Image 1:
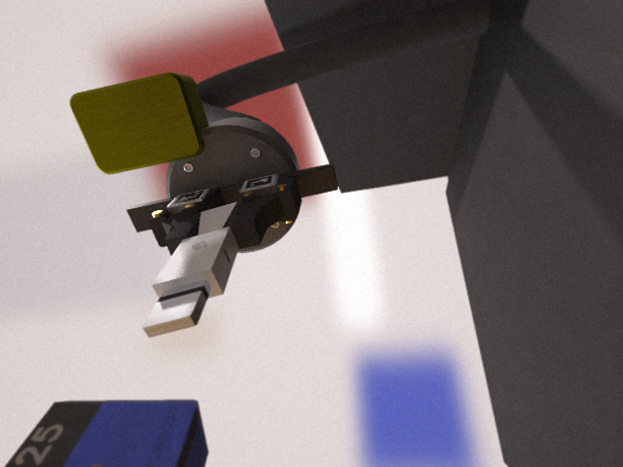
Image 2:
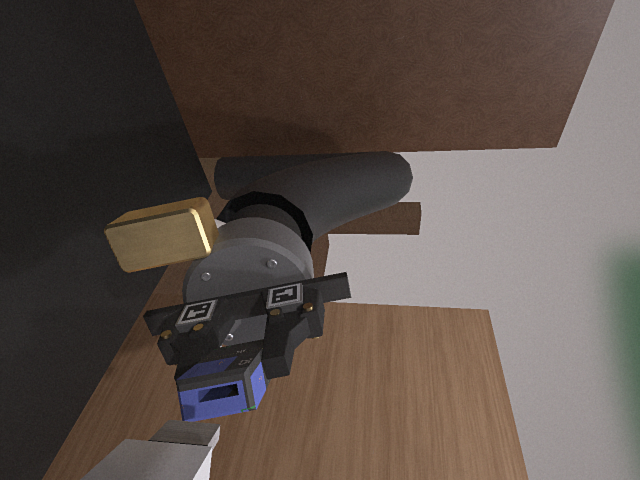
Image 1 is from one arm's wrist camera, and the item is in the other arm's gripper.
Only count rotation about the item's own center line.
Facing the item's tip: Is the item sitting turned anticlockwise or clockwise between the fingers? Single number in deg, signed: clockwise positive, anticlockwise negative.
-5
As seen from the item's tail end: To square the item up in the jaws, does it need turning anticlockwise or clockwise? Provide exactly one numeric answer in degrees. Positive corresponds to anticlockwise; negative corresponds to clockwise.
5
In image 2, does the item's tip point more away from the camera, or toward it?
Away
